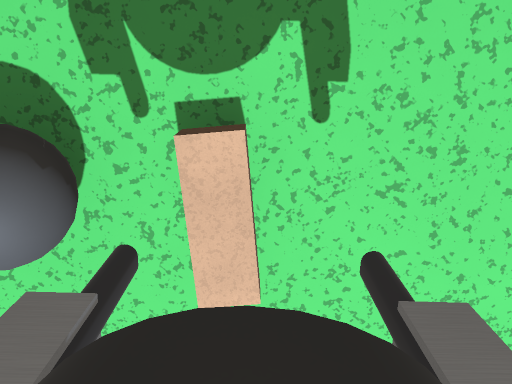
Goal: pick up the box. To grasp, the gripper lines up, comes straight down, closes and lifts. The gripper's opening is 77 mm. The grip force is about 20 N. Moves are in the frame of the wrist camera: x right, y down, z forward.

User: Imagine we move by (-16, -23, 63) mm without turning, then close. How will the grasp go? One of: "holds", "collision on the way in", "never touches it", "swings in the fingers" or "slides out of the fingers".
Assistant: holds
